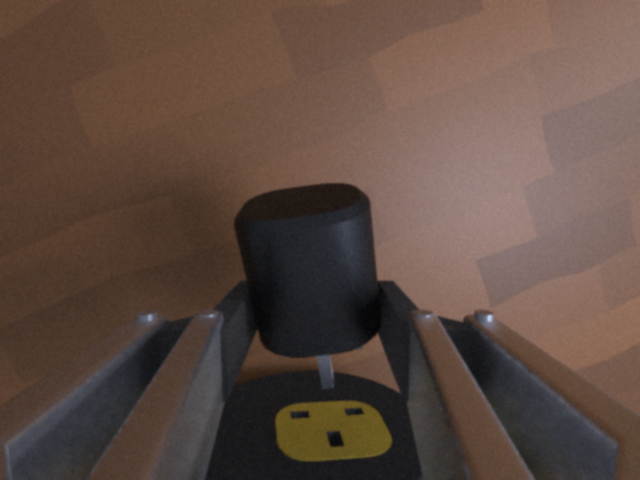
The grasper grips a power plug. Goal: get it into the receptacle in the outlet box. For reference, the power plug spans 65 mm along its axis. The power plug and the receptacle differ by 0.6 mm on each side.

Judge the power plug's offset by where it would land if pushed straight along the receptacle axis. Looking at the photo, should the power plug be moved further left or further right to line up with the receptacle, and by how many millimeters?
Further right, 2 mm
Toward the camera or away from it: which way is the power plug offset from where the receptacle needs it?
Toward
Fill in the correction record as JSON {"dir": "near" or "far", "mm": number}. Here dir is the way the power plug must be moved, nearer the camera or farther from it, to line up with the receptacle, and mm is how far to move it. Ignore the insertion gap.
{"dir": "far", "mm": 1}
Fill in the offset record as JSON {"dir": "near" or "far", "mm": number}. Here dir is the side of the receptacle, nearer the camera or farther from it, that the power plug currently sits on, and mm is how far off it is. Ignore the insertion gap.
{"dir": "near", "mm": 1}
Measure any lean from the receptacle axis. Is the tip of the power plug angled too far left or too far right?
Too far right
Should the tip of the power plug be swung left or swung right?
It should be swung left.
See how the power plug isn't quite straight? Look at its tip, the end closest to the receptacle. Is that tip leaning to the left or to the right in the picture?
Right
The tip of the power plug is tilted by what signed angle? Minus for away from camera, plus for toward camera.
-15.1°
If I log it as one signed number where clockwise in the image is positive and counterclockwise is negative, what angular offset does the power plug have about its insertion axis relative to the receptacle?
8.7°
